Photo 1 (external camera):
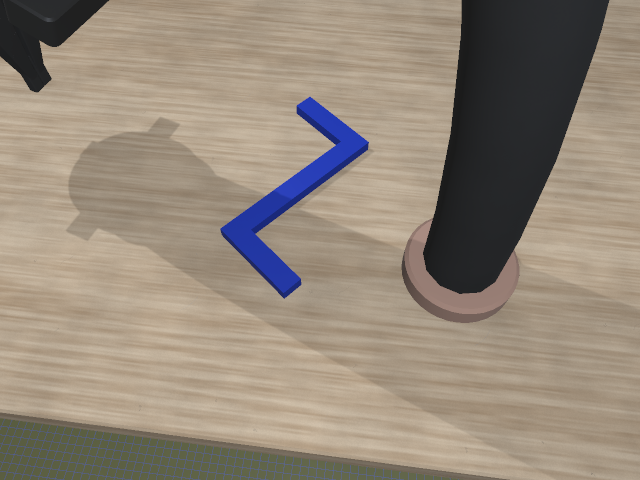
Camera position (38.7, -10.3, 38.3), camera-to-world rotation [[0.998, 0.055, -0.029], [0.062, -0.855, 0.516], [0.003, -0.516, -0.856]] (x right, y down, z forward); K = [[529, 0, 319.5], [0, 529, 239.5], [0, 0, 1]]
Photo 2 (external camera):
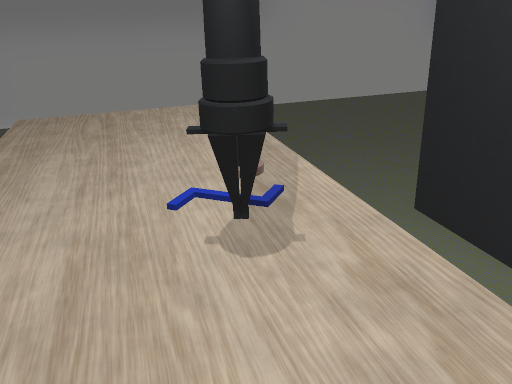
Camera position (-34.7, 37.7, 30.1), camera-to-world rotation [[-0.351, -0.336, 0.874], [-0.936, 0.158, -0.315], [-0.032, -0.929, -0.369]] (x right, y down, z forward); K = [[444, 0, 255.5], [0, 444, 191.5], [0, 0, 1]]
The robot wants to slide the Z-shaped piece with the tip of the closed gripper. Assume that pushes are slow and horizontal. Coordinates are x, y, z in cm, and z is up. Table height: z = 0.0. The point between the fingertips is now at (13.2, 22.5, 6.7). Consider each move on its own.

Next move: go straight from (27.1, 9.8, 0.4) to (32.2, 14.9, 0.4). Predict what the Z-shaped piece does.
It slides along with almost no turn.

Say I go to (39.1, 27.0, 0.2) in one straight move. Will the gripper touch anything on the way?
Yes.

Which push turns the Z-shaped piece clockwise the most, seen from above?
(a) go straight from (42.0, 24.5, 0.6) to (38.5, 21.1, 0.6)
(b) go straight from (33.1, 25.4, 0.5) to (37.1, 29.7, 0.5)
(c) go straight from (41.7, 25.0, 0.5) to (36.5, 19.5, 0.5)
(b)

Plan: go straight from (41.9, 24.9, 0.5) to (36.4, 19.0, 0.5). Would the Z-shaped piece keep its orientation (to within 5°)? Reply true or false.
true

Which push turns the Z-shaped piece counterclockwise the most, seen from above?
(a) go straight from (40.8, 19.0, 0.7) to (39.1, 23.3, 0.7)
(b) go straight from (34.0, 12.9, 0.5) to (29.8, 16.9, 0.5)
(a)

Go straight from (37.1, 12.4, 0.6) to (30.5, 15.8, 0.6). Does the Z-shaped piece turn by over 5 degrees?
Yes

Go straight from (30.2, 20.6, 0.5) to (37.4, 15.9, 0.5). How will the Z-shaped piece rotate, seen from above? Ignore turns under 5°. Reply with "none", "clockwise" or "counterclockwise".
counterclockwise

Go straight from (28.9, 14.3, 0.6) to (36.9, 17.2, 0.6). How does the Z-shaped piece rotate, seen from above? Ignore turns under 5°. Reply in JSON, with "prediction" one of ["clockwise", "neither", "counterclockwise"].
{"prediction": "counterclockwise"}

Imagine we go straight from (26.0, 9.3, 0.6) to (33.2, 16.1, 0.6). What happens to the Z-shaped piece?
It slides along with almost no turn.
